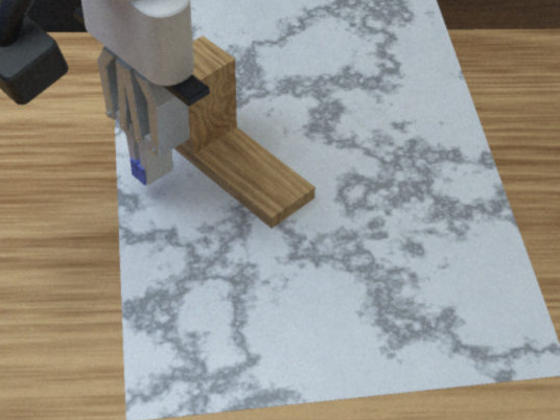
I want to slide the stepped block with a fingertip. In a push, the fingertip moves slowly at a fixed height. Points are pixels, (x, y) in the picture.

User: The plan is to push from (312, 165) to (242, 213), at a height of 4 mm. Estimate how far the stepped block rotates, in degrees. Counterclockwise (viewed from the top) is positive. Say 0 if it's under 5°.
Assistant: -43

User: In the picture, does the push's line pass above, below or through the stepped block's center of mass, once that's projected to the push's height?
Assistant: Below it

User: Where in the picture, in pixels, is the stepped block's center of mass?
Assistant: (212, 120)

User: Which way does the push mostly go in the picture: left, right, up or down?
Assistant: left
